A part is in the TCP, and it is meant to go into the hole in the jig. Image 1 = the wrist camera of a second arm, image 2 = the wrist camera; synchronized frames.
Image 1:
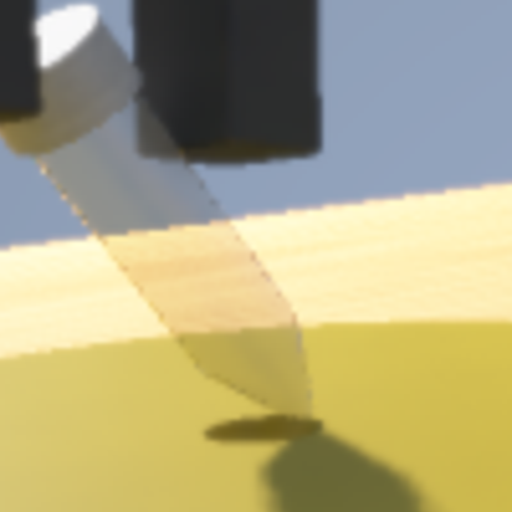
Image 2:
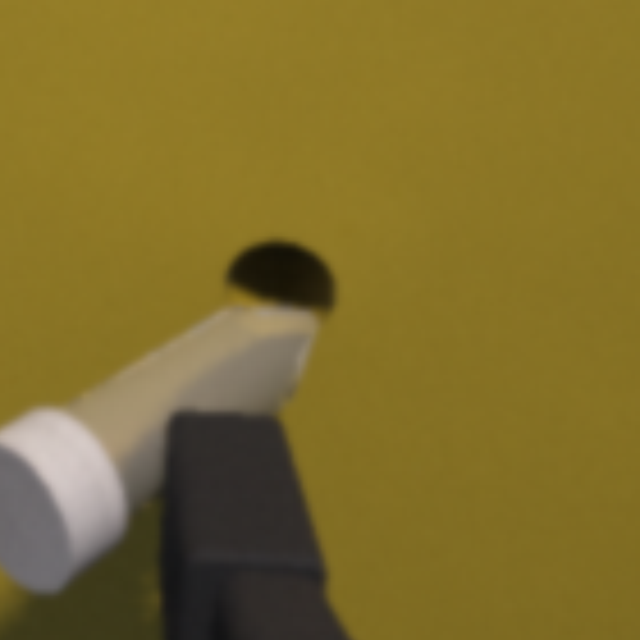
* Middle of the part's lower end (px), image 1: [302, 412]
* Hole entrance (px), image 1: [264, 429]
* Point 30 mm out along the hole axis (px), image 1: [227, 140]
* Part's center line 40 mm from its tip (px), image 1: [60, 91]
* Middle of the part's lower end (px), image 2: [306, 322]
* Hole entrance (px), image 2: [279, 290]
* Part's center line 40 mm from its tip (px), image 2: [51, 492]
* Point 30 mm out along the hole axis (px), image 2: [263, 461]
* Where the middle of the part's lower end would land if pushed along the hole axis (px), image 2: [306, 314]
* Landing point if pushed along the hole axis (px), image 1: [304, 427]
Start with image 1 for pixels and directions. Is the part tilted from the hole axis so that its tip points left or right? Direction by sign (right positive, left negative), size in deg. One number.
27
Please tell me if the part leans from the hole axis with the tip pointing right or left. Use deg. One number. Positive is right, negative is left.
27
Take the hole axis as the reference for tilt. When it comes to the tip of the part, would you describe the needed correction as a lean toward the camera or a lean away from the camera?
Toward
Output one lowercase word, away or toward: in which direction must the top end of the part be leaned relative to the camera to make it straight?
away
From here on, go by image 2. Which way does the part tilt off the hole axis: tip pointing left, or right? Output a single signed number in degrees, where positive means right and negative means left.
32
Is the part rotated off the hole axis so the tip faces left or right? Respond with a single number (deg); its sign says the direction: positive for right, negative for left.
32
